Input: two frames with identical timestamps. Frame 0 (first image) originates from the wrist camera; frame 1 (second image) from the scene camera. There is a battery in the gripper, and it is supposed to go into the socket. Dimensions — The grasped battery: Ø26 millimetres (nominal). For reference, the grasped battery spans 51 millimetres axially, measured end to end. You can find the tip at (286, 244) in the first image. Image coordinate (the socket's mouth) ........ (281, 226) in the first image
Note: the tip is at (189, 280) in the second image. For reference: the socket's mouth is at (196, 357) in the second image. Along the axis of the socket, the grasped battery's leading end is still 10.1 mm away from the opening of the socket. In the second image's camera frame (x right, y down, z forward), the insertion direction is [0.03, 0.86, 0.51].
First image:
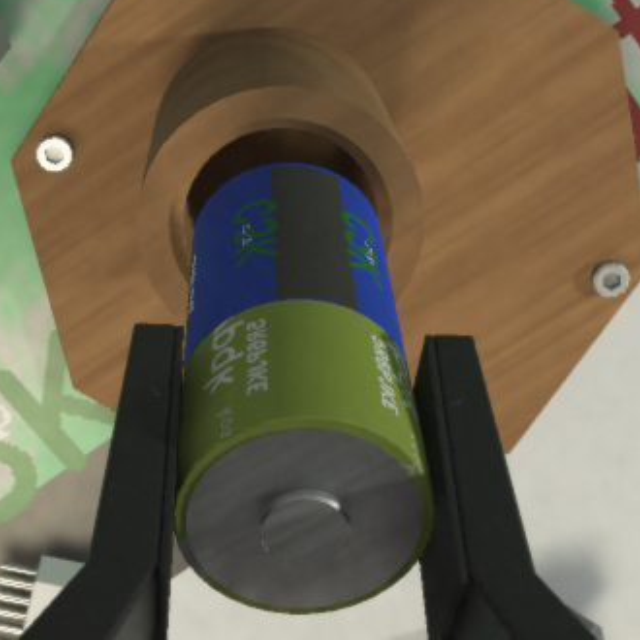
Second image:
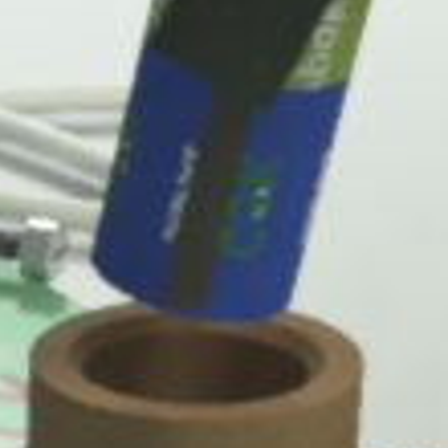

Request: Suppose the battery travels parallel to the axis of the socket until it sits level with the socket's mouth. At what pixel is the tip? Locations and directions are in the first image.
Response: (283, 217)

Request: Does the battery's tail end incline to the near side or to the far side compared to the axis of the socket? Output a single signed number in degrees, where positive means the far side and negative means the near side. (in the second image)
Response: -1

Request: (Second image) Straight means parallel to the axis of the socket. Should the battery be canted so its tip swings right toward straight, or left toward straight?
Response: Right

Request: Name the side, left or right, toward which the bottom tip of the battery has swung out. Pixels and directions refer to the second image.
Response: left

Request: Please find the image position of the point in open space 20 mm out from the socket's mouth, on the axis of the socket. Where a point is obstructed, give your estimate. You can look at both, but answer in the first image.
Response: (288, 282)

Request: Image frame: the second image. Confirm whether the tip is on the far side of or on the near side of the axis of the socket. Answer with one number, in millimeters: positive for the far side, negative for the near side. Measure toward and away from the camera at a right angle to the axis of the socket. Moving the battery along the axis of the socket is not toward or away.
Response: 0.4

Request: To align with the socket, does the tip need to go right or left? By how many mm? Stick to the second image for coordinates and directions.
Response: 1.3 mm right

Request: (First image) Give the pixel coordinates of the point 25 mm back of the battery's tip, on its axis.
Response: (294, 360)

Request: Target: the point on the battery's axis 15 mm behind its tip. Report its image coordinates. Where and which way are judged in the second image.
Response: (218, 168)

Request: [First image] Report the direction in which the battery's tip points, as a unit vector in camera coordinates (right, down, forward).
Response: [-0.02, -0.40, 0.91]

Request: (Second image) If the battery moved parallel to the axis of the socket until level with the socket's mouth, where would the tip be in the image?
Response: (185, 355)
